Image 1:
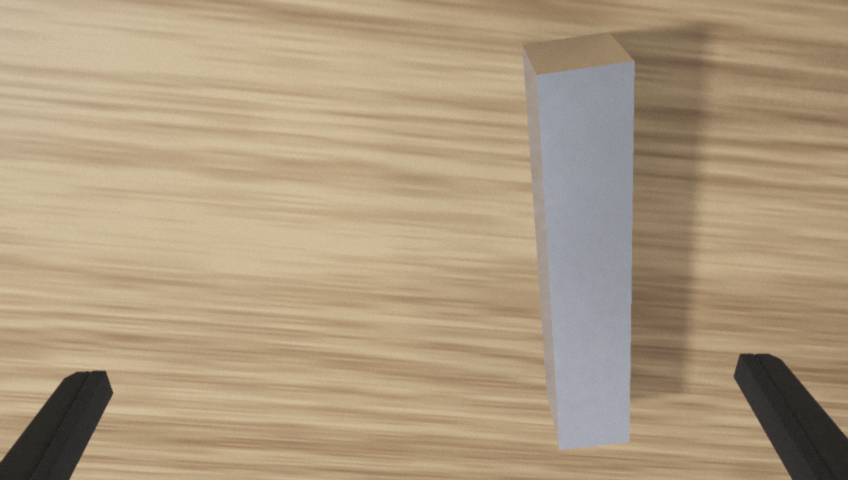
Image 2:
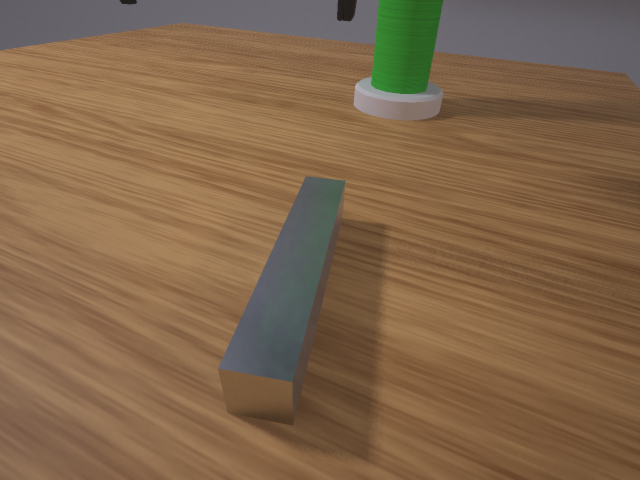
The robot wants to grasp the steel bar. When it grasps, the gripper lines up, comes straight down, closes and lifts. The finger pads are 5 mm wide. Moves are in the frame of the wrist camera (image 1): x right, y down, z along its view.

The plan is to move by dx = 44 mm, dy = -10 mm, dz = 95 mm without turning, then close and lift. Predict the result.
It's held firmly, and lifts cleanly.
